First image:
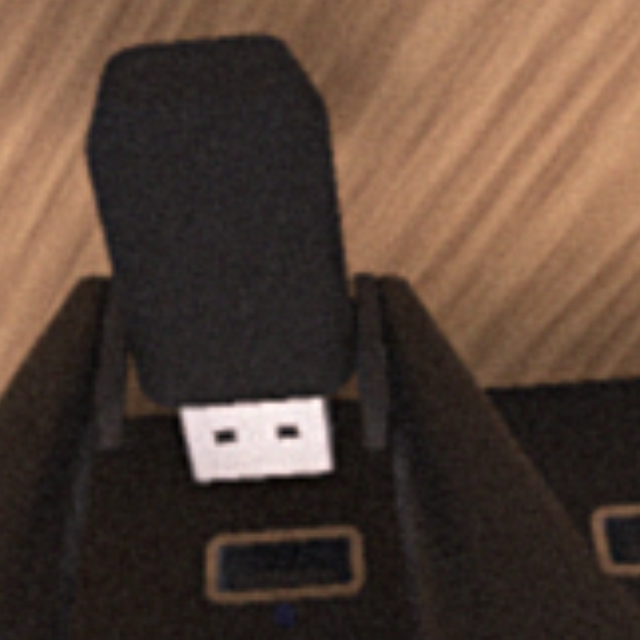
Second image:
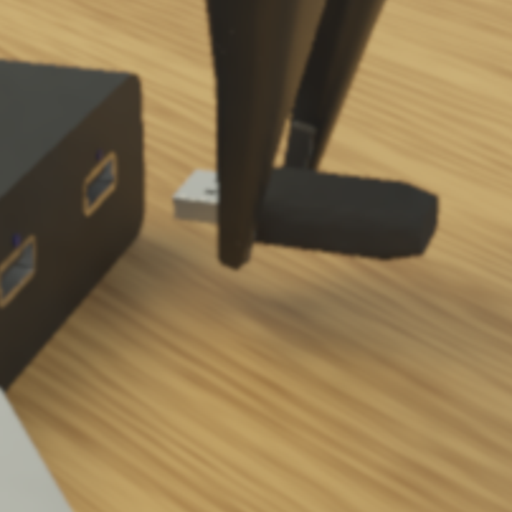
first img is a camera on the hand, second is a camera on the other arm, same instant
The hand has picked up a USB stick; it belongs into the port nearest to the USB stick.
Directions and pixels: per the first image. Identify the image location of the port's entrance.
(284, 564)
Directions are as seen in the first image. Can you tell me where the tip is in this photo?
(264, 455)
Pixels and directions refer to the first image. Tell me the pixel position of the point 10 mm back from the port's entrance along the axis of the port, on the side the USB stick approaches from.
(271, 497)
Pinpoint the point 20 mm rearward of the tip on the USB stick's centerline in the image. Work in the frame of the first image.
(235, 296)
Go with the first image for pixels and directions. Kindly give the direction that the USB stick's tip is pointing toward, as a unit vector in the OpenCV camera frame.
[0.12, 0.83, 0.55]
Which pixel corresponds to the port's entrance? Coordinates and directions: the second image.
(99, 183)
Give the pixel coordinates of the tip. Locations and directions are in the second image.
(184, 194)
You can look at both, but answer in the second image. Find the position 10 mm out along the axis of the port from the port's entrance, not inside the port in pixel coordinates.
(153, 190)
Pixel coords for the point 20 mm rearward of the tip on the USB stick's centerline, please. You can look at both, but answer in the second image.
(294, 207)
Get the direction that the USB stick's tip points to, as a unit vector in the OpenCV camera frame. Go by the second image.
[-0.95, -0.11, 0.30]
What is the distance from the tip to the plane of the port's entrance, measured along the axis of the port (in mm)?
15.8
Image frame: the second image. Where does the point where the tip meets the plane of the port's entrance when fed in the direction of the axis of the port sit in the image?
(99, 183)
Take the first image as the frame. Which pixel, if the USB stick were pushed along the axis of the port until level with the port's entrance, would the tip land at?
(284, 564)
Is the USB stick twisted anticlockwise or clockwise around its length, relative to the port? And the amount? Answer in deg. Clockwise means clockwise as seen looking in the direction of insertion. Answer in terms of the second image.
0 degrees
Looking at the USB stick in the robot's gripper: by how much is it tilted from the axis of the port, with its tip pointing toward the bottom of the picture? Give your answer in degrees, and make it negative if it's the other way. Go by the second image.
0
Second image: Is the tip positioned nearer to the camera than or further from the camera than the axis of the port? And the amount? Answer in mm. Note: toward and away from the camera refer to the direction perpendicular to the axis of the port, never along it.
0.0 mm
